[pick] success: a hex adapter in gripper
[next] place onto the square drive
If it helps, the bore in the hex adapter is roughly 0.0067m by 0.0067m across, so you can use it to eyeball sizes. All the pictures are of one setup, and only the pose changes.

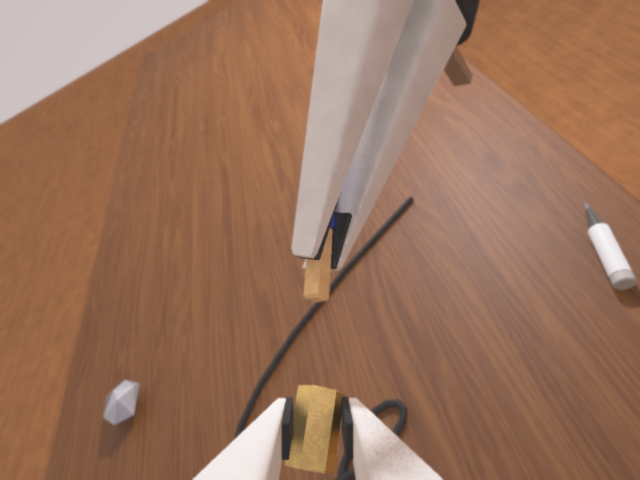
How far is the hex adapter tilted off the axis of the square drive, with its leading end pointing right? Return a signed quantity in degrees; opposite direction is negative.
+6
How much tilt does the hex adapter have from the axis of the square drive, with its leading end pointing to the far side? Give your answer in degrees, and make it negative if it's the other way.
0
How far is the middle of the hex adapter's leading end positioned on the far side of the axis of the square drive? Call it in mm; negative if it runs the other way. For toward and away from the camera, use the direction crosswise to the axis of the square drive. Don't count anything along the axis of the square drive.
+4.5
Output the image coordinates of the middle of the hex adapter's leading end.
[321, 389]

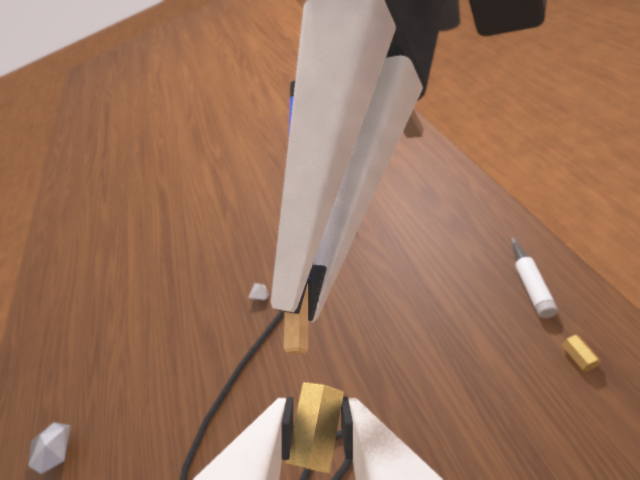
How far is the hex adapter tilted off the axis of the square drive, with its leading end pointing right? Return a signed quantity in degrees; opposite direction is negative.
+12
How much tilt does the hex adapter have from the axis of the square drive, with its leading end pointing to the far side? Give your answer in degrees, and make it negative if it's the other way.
+1
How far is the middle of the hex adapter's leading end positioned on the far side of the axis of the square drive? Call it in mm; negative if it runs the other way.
-7.0
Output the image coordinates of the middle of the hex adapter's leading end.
[323, 388]
